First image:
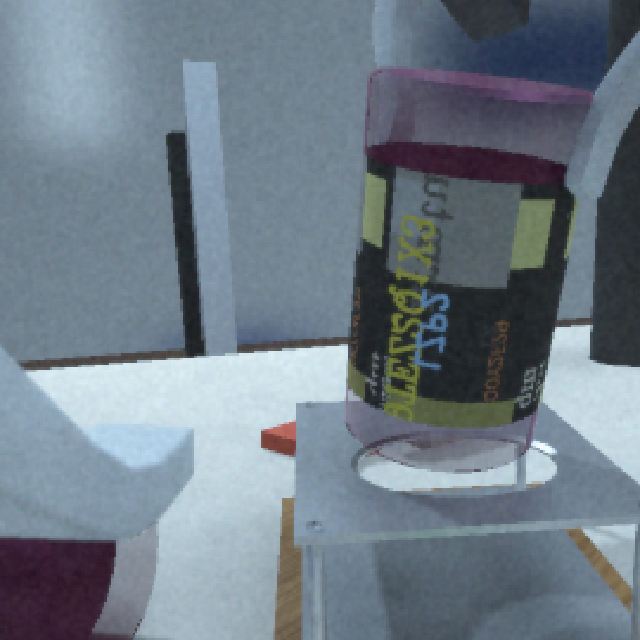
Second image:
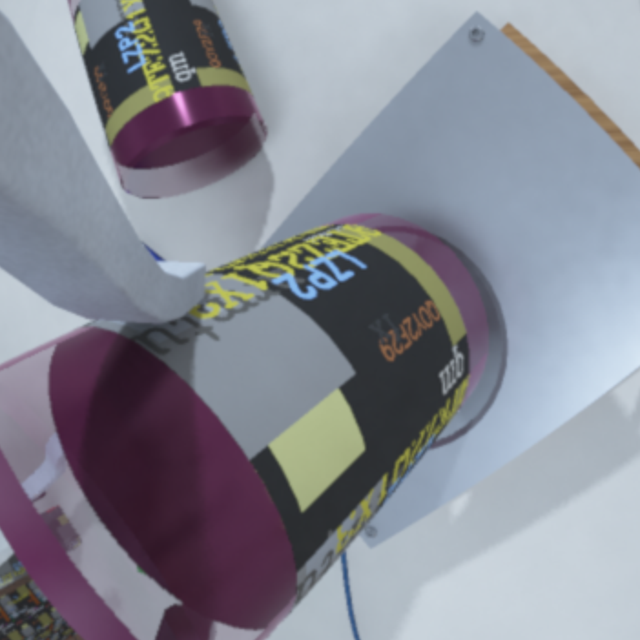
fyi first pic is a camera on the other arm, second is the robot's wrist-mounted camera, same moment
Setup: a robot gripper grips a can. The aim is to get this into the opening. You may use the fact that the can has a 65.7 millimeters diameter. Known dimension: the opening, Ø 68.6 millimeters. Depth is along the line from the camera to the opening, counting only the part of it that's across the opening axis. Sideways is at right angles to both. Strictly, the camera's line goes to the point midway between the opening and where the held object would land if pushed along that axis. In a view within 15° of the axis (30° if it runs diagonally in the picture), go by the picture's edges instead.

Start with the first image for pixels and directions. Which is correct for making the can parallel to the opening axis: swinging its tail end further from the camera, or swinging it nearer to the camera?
further

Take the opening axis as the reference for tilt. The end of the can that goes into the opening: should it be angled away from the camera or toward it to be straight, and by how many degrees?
Toward the camera, 10°

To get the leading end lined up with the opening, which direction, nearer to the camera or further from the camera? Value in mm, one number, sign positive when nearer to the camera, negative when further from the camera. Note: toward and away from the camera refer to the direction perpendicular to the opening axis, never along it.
5.4

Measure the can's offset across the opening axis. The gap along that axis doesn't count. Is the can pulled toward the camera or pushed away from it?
pushed

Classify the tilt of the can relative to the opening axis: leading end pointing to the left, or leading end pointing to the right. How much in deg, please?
7 deg left

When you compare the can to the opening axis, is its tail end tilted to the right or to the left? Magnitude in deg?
7 deg right
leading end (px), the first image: (438, 427)
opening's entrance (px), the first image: (456, 459)
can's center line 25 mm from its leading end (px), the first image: (446, 361)
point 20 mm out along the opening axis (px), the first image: (456, 402)
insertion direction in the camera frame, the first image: [0.02, 0.96, 0.28]
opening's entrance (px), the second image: (393, 342)
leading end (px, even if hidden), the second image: (383, 322)
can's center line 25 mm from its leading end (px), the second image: (338, 356)
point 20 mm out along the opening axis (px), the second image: (365, 356)
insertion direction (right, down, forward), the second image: [0.46, -0.16, 0.87]
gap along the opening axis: 9.7 mm
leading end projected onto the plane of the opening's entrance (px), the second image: (396, 317)
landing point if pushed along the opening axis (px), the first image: (438, 454)

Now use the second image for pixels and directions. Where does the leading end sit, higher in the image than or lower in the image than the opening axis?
higher

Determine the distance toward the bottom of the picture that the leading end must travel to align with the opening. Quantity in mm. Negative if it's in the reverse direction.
6.8
